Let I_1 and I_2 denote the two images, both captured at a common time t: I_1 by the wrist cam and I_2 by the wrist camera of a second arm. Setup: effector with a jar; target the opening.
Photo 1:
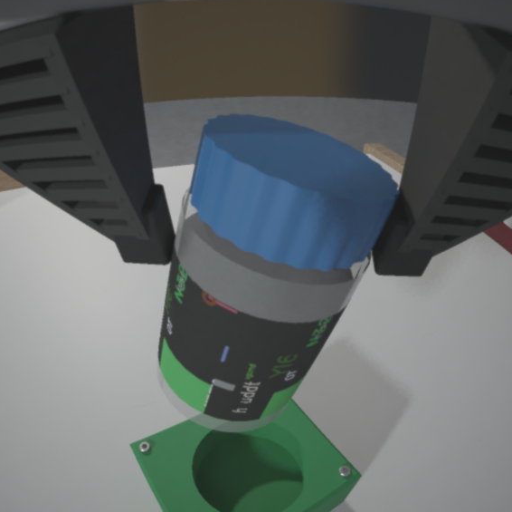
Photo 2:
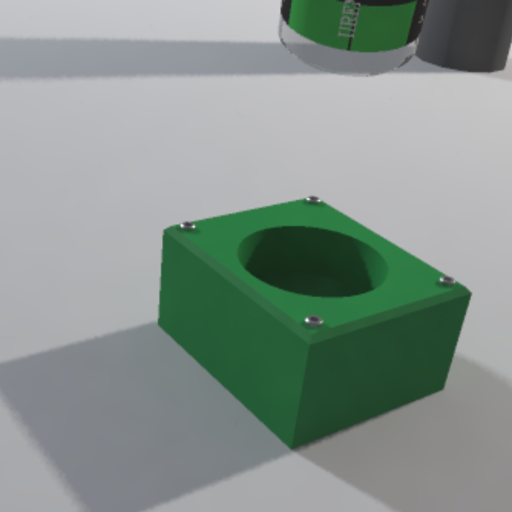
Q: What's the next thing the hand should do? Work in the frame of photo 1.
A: Tilt the jar's top 13° left, pivoting on its bottom. Move the jar 8.0 mm right. Then slide it straight in.
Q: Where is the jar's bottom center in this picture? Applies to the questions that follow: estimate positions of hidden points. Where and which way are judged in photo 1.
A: (224, 374)
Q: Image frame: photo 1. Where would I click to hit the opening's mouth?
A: (250, 465)
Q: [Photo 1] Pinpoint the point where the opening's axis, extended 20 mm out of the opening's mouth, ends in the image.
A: (251, 443)
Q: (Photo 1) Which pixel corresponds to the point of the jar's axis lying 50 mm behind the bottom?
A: (282, 214)
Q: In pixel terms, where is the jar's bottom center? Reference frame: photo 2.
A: (345, 45)
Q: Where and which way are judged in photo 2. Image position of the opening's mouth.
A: (312, 259)
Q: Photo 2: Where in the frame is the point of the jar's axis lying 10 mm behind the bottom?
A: (352, 8)
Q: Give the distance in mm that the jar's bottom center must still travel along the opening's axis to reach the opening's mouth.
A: 59.6 mm
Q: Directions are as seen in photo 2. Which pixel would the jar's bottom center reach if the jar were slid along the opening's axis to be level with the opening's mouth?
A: (311, 247)
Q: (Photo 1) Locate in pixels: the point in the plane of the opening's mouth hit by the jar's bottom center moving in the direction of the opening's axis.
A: (229, 463)
